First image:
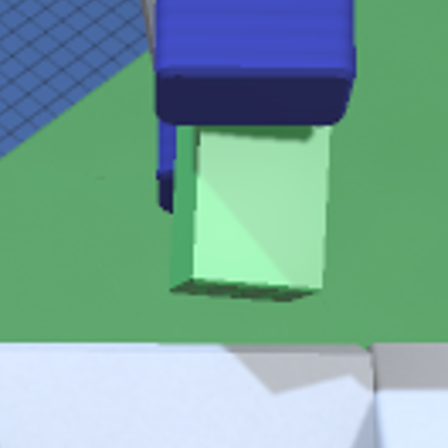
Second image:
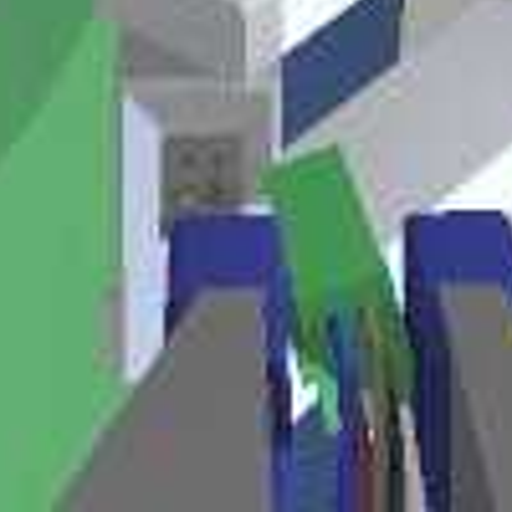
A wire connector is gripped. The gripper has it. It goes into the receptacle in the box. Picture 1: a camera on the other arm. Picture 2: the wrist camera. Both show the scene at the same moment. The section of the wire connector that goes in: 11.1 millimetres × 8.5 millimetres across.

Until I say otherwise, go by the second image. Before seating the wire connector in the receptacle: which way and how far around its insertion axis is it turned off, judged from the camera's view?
counterclockwise 14°

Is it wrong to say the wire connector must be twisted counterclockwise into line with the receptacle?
Yes

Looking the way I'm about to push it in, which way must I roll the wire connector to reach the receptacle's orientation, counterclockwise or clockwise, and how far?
Clockwise, 14°.

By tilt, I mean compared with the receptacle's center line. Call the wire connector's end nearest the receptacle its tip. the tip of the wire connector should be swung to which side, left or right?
right

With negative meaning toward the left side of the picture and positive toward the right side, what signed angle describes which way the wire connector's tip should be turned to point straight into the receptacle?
+9°

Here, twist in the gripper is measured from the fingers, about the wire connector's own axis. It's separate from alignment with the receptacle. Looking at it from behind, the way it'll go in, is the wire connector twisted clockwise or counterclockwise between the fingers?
counterclockwise

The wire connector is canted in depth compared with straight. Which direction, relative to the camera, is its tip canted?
Away from the camera

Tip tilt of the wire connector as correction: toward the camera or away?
As correction, the tip should be tilted 2° toward the camera.

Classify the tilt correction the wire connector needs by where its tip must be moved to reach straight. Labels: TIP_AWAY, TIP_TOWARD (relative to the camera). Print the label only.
TIP_TOWARD

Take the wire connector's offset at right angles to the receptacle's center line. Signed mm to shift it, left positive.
11.7 mm
